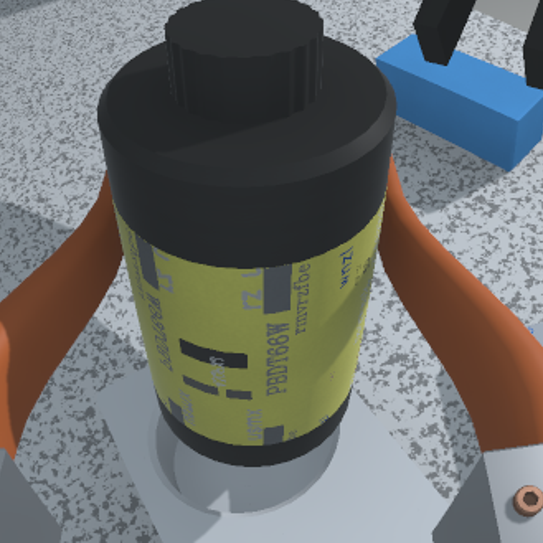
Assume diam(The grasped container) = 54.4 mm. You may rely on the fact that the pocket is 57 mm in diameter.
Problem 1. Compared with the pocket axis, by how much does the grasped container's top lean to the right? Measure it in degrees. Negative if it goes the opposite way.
10

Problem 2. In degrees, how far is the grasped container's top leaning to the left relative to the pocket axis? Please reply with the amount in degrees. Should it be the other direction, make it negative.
-10

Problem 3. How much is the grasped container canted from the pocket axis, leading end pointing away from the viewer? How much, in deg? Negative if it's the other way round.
-1

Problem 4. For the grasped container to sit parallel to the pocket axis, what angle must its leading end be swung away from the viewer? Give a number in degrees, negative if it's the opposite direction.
1
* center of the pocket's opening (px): [241, 426]
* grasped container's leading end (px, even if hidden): [253, 384]
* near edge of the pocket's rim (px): [271, 504]
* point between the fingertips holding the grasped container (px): [250, 170]
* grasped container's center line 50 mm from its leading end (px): [251, 263]
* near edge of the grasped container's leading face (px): [284, 458]
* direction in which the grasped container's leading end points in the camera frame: [0.05, 0.83, 0.56]
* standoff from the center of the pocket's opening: 23.4 mm
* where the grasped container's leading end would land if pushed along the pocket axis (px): [266, 419]
